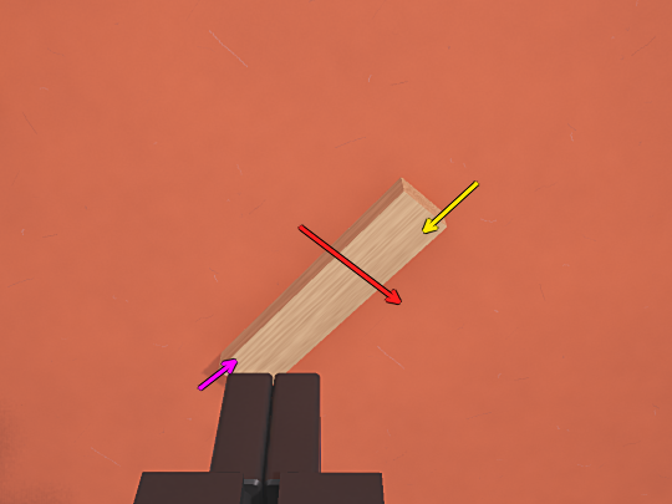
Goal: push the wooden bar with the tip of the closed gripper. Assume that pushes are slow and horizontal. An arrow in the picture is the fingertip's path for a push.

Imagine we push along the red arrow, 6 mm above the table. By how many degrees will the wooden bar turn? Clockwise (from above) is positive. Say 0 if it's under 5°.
45
